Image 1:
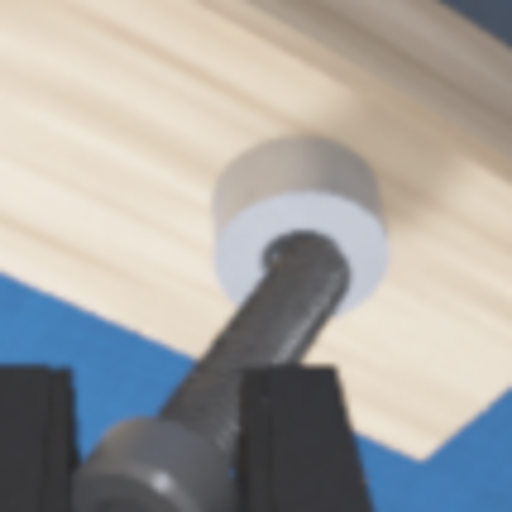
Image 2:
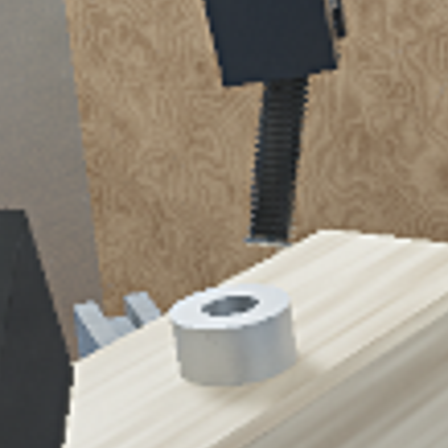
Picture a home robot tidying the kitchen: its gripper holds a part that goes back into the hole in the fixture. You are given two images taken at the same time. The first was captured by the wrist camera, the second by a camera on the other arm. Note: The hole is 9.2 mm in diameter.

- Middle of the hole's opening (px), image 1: [301, 261]
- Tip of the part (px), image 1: [315, 270]
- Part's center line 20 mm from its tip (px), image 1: [242, 373]
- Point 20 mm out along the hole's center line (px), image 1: [314, 397]
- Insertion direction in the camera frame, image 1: [0.01, -0.77, 0.63]
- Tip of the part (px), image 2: [267, 245]
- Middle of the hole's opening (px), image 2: [229, 305]
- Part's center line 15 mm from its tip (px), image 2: [278, 151]
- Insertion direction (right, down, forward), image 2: [0.10, 0.92, 0.37]
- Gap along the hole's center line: 10 mm
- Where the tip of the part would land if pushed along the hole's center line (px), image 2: [276, 302]
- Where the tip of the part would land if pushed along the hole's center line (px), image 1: [308, 208]
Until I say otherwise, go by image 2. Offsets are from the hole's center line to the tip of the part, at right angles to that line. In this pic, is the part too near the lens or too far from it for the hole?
Too near
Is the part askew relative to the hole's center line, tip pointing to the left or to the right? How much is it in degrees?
15 deg left
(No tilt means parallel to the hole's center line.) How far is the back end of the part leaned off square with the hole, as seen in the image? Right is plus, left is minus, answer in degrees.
15°
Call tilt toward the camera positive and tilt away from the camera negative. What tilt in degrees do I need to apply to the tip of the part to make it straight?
-22°
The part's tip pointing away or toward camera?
toward
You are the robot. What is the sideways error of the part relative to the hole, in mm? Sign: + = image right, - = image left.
+7 mm
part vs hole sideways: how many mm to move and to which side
7 mm, left
